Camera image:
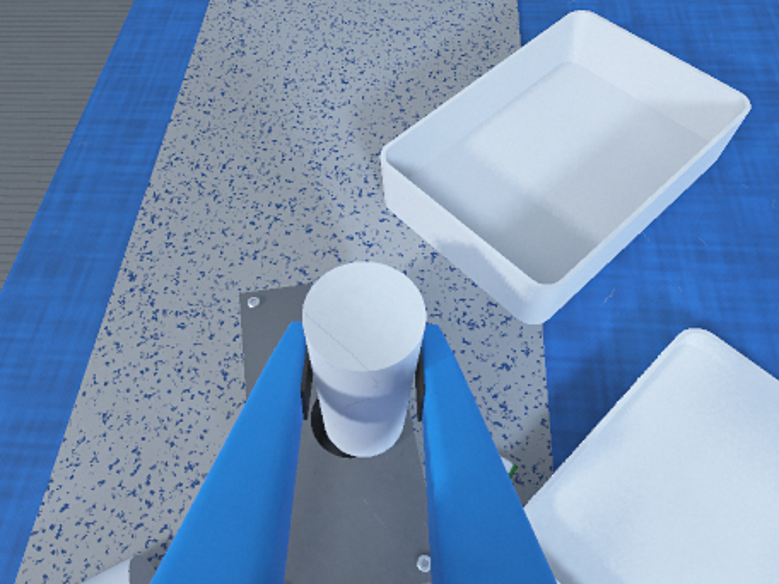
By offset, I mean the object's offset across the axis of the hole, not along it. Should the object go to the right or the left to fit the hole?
It should go to the left.
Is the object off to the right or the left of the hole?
It's off to the right.
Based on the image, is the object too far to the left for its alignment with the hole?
No
